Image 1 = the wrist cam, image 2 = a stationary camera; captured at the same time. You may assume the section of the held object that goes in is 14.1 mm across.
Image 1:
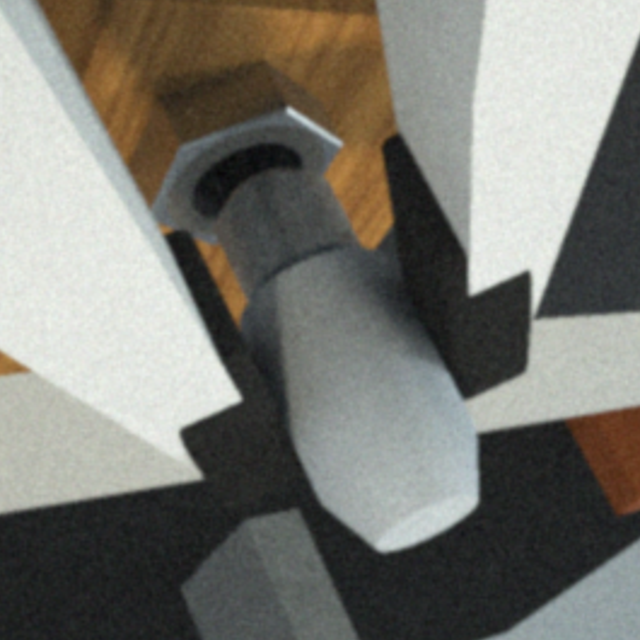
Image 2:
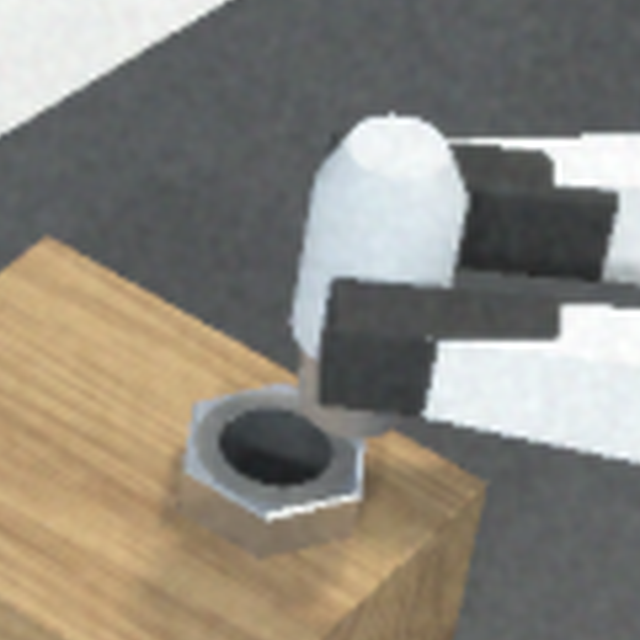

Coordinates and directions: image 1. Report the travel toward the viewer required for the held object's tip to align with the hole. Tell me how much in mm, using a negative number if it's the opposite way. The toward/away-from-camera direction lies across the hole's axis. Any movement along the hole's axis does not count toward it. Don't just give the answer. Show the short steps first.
Image 1: tip at (266, 196), hole at (247, 182)
Image 2: tip at (349, 412), hole at (275, 447)
Let g be the gap along the axis, d the offset away from image 1's camera, and s the offset to the right in image 1
s ≈ 1.3 mm
In image 1 it looks 2.3 mm out along the axis: 0.85 g + 0.53 d = 2.3
In image 2 it looks 8.4 mm across the axis (right is positive): -0.99 d + 0.16 s = 8.4
Solving: g = 7.9 mm, d = -8.3 mm
So: -8.3
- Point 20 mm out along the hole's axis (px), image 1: (314, 318)
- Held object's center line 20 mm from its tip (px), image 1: (339, 343)
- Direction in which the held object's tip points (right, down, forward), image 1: [-0.44, -0.85, 0.28]
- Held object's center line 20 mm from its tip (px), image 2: (372, 291)
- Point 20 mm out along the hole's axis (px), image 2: (295, 329)
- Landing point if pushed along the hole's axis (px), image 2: (341, 458)
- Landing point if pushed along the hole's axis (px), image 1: (240, 142)
